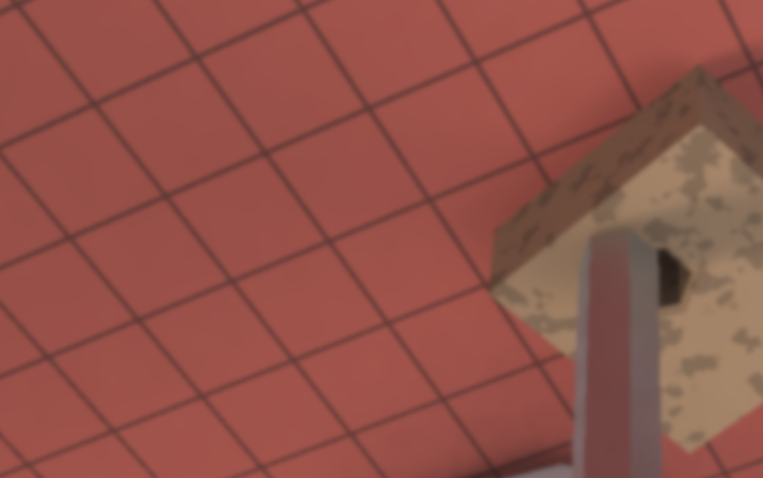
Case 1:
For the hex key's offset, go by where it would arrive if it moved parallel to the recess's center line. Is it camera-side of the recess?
Yes.

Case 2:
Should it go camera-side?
No.

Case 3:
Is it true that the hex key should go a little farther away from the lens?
Yes

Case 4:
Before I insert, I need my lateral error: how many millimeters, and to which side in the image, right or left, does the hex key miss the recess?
3.4 mm, left
